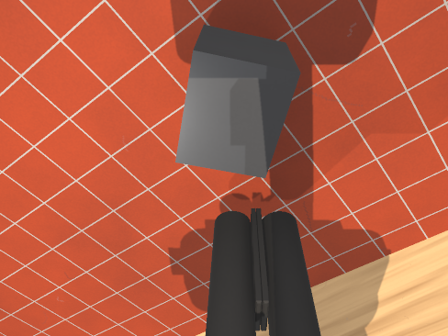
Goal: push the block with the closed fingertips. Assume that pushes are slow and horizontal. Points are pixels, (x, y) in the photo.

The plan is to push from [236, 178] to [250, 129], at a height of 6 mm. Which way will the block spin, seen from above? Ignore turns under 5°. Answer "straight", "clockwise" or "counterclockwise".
counterclockwise
